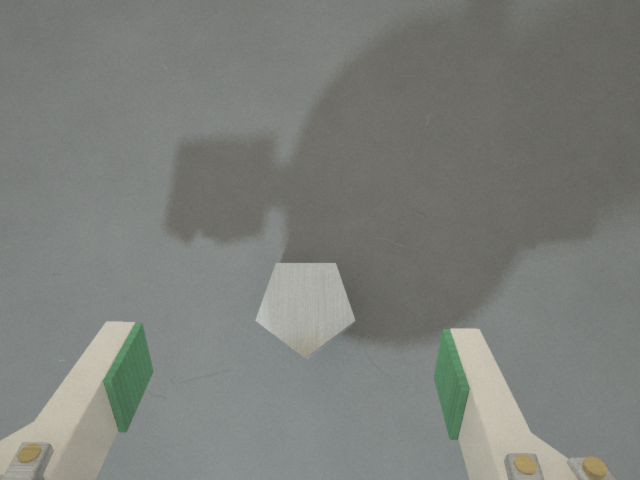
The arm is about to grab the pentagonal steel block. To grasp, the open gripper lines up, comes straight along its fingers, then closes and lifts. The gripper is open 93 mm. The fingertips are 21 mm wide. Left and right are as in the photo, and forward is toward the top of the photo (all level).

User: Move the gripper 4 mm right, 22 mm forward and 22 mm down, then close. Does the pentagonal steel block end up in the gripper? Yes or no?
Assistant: No

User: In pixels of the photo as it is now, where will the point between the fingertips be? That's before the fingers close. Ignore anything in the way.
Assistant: (307, 293)

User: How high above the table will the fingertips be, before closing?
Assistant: 43 mm

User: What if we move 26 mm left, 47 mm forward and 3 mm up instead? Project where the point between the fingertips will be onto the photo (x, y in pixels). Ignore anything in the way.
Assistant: (219, 208)

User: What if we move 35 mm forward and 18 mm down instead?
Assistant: (297, 256)

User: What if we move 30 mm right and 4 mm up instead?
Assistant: (387, 349)

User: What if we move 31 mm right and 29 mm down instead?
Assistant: (379, 353)

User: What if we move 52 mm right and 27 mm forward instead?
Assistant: (448, 268)

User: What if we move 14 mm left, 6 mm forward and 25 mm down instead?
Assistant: (258, 337)

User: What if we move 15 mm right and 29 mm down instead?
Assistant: (336, 353)
